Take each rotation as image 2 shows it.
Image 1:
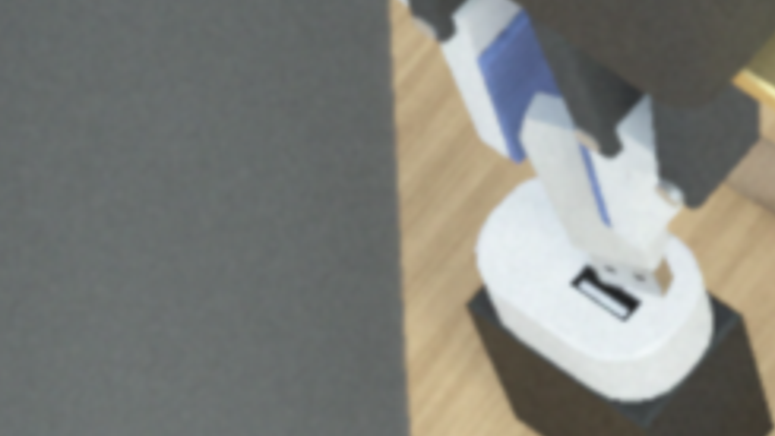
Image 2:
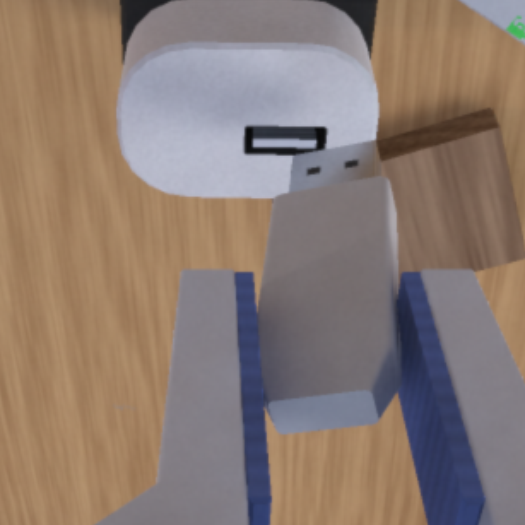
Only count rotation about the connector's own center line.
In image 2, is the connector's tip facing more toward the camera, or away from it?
away

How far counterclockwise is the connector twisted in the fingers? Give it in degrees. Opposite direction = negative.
16.9

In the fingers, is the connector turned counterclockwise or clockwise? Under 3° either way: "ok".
counterclockwise
